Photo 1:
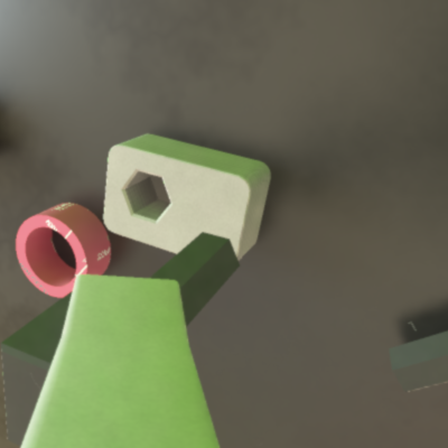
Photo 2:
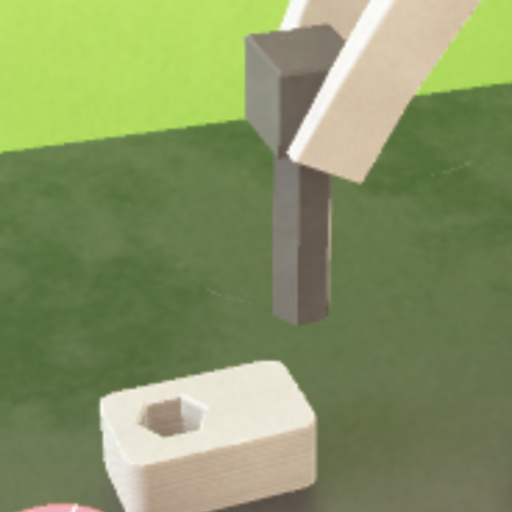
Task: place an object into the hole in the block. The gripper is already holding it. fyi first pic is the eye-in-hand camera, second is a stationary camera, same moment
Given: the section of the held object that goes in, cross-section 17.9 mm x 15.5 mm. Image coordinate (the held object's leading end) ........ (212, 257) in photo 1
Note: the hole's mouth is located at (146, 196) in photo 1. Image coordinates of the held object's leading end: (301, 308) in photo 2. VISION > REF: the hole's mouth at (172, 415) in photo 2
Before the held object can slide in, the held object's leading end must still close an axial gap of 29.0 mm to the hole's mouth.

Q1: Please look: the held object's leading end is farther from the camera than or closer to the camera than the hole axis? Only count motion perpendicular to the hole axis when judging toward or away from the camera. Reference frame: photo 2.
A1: Farther
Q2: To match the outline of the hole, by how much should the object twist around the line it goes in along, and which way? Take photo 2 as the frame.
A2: Clockwise, 2°.
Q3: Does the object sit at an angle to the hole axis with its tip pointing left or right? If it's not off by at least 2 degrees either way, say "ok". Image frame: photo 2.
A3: ok
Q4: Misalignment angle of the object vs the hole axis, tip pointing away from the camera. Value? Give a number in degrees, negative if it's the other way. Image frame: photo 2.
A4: 1
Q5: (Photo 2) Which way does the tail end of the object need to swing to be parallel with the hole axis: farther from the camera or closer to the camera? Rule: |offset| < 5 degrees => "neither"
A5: neither
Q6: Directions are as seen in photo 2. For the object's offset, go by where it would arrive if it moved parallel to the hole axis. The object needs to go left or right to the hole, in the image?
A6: Left
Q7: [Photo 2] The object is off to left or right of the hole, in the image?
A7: Right
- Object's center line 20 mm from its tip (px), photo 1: (186, 284)
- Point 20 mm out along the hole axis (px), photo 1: (119, 211)
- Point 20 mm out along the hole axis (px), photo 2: (169, 359)
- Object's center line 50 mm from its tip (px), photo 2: (303, 159)
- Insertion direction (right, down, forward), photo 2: [-0.08, 0.81, 0.58]
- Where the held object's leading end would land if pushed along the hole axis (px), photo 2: (301, 388)
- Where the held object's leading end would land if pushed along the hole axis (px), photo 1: (244, 228)
